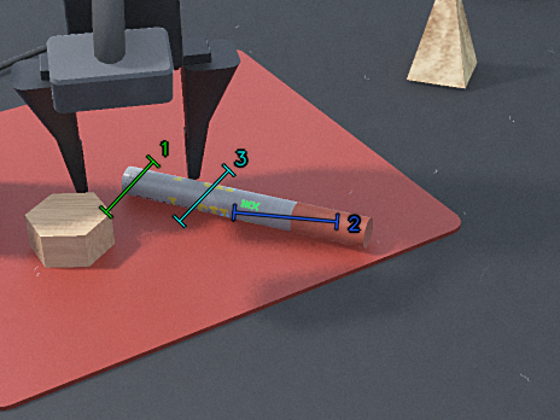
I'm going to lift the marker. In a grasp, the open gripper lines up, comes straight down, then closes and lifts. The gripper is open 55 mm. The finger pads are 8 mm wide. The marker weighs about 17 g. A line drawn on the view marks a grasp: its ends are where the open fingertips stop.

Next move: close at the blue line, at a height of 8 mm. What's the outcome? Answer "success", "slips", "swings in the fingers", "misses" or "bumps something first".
bumps something first
